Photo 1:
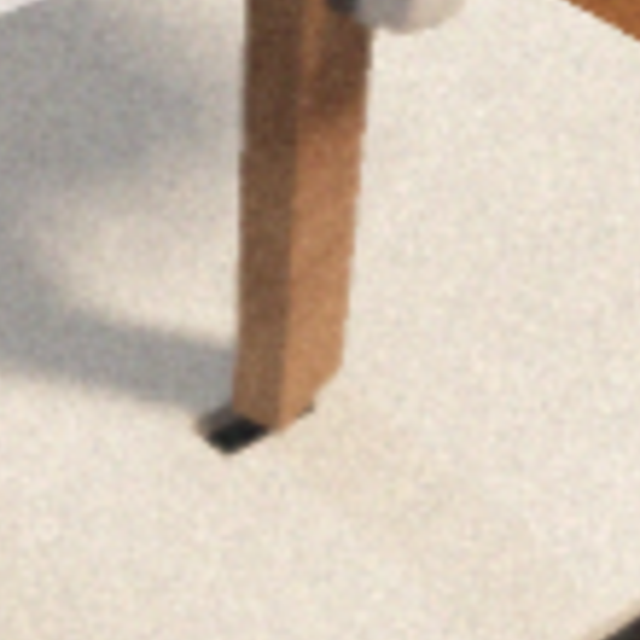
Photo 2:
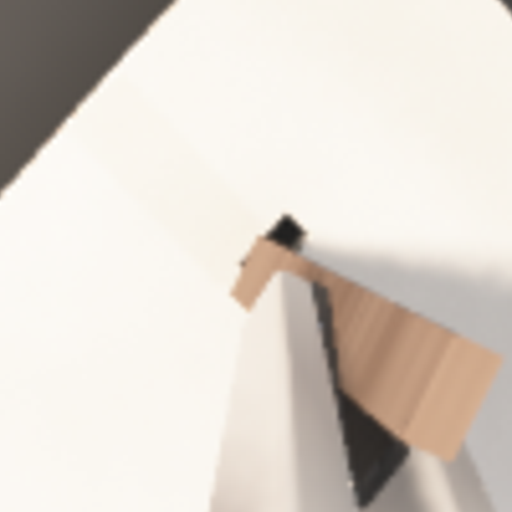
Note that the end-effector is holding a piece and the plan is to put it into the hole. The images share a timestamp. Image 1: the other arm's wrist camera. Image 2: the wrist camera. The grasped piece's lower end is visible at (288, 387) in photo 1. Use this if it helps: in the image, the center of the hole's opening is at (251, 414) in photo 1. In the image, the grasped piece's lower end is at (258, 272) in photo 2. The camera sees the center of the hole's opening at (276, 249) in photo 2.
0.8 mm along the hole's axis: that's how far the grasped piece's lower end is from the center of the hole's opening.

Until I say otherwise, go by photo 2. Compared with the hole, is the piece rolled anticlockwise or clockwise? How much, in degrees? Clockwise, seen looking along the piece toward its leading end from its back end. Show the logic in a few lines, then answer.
Across its leading end, its midline runs from (243, 303) to (273, 241)
Matched to the hole, that would run from (236, 298) to (280, 246)
So it's rolled about 15° anticlockwise
Answer: anticlockwise, 15°
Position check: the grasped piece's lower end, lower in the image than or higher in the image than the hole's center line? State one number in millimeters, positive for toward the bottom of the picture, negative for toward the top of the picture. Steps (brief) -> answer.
Leading end at (258, 272), hole at (276, 249)
Gap along the axis ≈ 0.8 mm
Pushed straight in, it lands at (257, 271)
Its miss has a component of 20.8 px toward the bottom of the picture
Scale that way ≈ 6.49 px/mm
Offset = 20.8 / 6.49 = 3.2 mm
Answer: 3.2
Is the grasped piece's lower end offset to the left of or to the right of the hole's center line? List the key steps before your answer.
Leading end at (258, 272), hole at (276, 249)
Gap along the axis ≈ 0.8 mm
Pushed straight in, it lands at (257, 271)
Its miss has a component of 19.0 px to the left
Scale that way ≈ 6.54 px/mm
Offset = 19.0 / 6.54 = 2.9 mm
Answer: left
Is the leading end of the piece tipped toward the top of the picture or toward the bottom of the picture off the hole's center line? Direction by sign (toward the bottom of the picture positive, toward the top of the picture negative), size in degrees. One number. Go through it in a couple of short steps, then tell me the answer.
Leading end at (258, 272)
50 mm back along its center line: (357, 336)
If it were straight, that would be at (356, 389)
The difference has a component of 51.7 px toward the top of the picture
At about 8.76 px/mm, that's 51.7 / 8.76 = 5.9 mm
Its back end leans asin(5.9 / 50) = 7° that way, so its leading end points toward the bottom of the picture
Answer: 7
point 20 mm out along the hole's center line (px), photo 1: (261, 222)
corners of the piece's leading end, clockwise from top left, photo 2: (258, 234), (288, 249), (258, 310), (228, 295)
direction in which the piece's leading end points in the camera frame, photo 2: [-0.20, -0.15, 0.97]
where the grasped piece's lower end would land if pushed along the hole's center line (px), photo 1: (288, 394)
